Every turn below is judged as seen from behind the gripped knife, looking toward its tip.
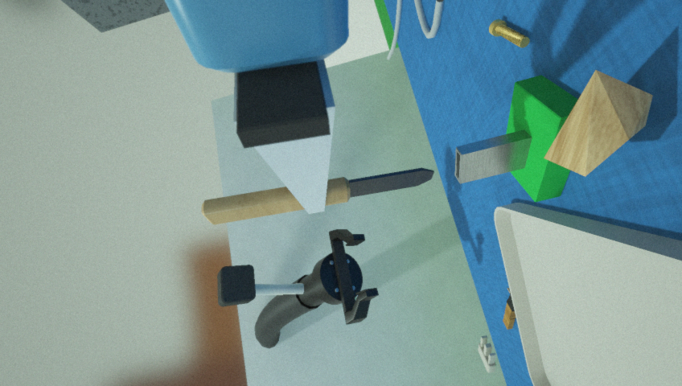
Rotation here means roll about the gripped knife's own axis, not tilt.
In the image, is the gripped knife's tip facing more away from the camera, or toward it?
Away
